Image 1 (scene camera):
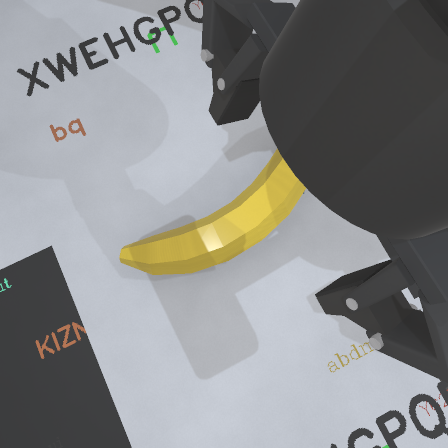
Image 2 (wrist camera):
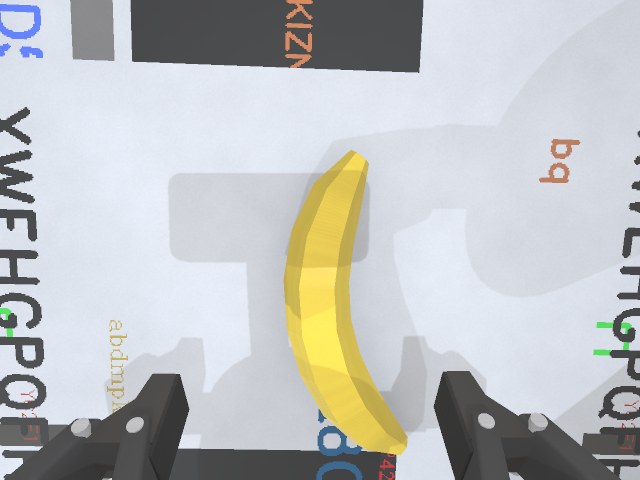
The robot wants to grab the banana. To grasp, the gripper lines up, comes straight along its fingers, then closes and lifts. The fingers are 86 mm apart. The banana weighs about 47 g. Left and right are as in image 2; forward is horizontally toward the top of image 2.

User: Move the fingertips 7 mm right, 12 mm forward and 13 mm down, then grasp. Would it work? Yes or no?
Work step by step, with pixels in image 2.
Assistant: Open fingertips: [213, 342] and [446, 340]
Their height above the table: 30 mm
Way in: clear.
Between the pads: nothing. They close 3 mm short of it.
Answer: No
